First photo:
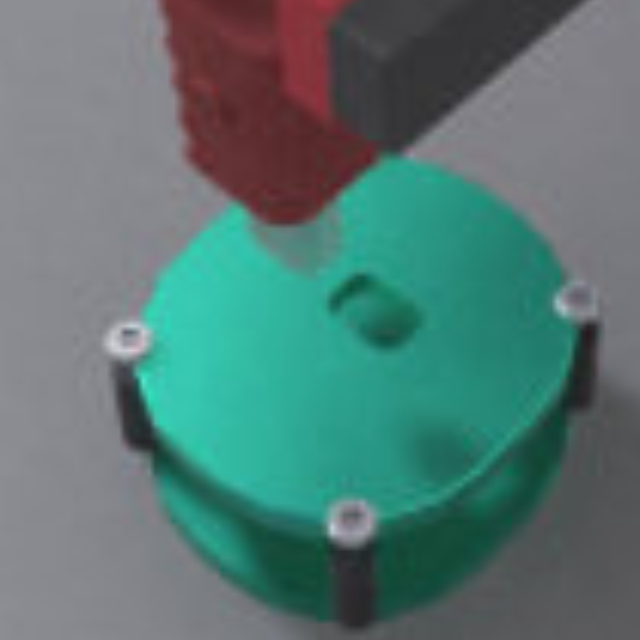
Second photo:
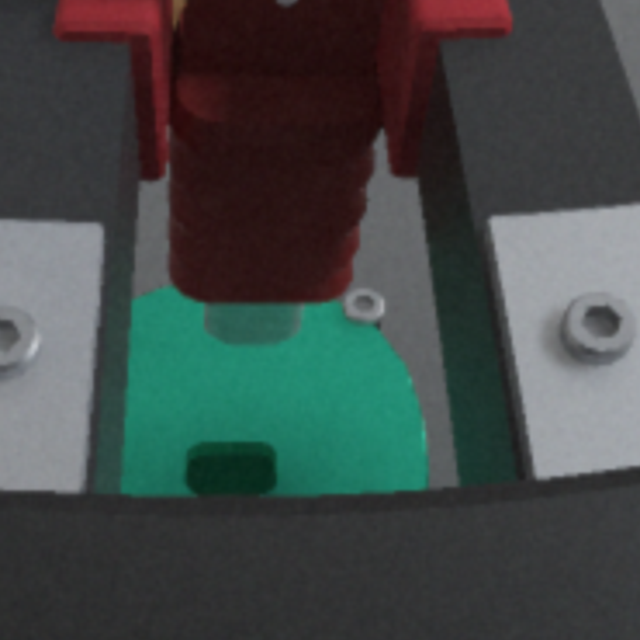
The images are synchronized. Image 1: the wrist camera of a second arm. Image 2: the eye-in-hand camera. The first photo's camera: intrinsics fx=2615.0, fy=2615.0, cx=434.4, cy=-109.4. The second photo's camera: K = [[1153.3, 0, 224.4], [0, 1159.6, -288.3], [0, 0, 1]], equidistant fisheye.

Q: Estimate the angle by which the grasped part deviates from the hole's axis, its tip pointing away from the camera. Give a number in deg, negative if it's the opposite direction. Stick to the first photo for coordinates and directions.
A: -1
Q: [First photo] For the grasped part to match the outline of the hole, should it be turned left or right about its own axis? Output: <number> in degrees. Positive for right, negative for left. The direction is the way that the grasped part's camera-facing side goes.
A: +1
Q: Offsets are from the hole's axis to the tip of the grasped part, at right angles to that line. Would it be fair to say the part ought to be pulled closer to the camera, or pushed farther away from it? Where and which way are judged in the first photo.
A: pushed
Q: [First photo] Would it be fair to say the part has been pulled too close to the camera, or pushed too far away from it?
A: pulled
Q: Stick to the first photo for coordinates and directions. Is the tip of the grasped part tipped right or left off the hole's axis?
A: Right
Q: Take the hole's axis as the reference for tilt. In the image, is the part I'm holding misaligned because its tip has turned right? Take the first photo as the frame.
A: Yes
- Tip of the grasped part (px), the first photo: (298, 252)
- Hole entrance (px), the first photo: (374, 312)
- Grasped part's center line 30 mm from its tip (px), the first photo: (274, 62)
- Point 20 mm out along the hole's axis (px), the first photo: (371, 201)
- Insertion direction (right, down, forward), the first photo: [0.00, 0.69, 0.72]
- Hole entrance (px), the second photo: (231, 468)
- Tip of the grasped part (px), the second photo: (250, 327)
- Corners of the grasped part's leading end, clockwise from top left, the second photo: (217, 308), (283, 309), (284, 345), (217, 345)
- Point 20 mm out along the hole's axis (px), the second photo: (231, 393)
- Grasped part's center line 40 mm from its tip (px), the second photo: (275, 69)
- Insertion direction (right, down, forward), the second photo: [0.00, 0.87, 0.50]
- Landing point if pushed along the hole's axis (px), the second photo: (248, 401)
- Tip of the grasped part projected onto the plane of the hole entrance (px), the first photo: (304, 351)
